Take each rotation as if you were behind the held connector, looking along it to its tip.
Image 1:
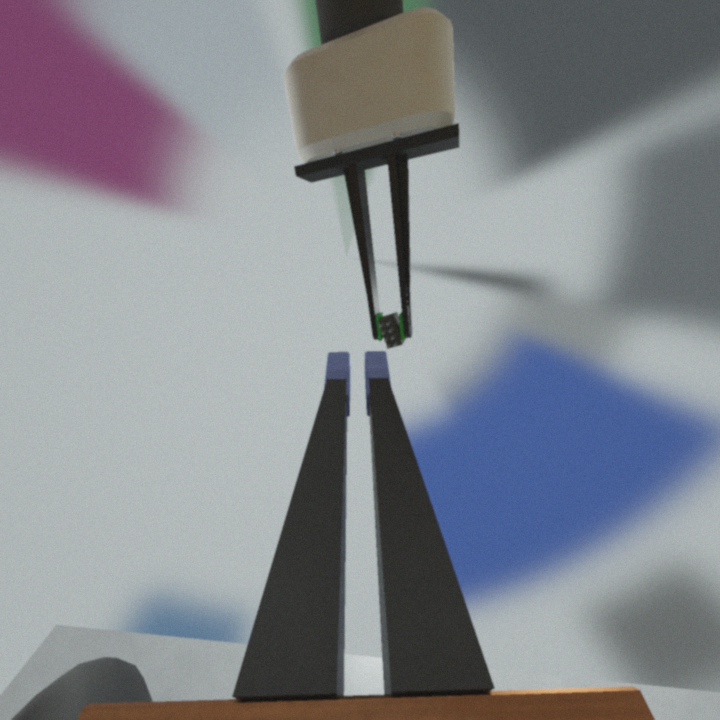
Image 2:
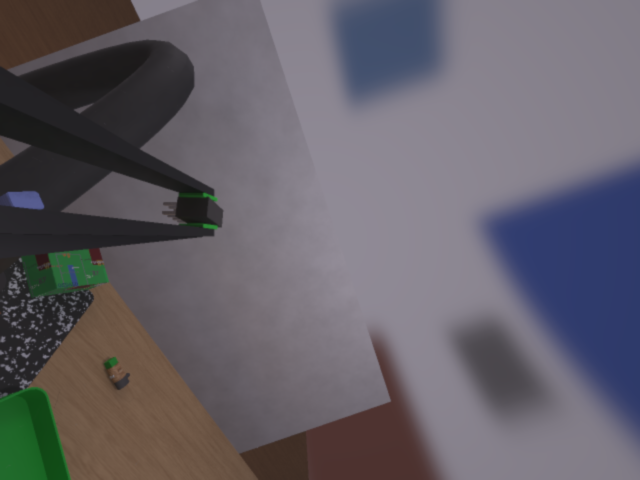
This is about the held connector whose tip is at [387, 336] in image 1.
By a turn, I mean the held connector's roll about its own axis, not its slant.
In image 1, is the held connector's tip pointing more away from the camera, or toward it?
Toward
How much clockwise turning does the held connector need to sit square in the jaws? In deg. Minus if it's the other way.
-13
